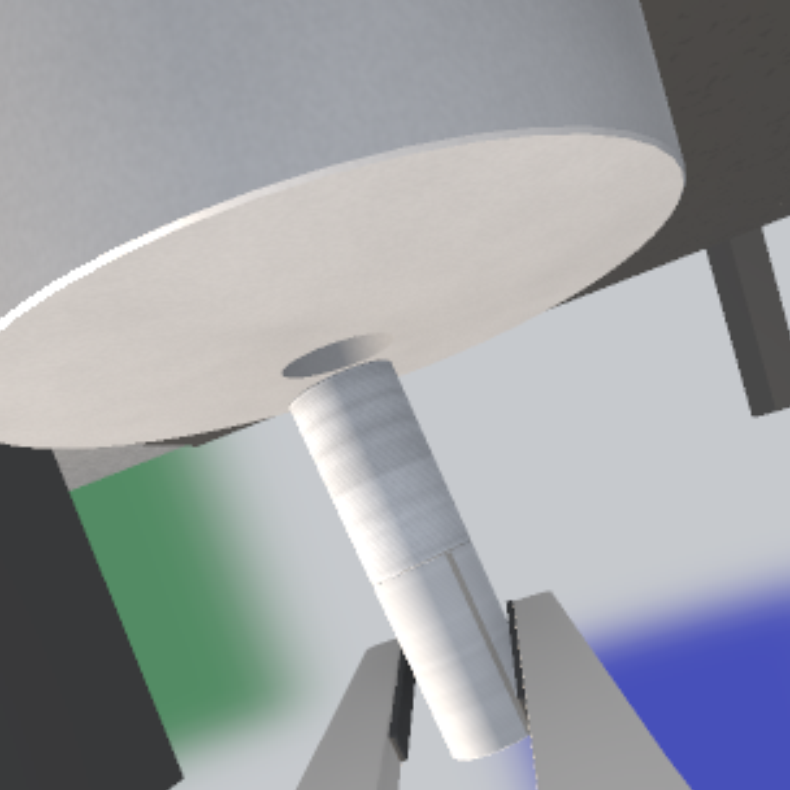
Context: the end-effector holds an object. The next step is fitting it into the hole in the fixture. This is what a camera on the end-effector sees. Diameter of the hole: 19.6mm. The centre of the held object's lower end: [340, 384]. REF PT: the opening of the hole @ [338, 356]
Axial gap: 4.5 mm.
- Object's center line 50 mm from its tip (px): [465, 657]
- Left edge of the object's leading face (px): [289, 407]
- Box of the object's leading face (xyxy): [288, 358, 390, 408]
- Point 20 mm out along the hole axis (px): [379, 473]
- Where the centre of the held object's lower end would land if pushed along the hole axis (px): [330, 357]
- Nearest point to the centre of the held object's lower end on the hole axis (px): [348, 383]
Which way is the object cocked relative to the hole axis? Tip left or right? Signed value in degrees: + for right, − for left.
-6
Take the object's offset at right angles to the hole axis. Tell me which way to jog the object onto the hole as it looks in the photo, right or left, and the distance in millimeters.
Right, 1.3 millimeters
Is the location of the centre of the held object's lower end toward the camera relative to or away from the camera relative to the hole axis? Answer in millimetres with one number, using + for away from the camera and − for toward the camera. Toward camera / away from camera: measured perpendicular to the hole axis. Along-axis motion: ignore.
-1.4
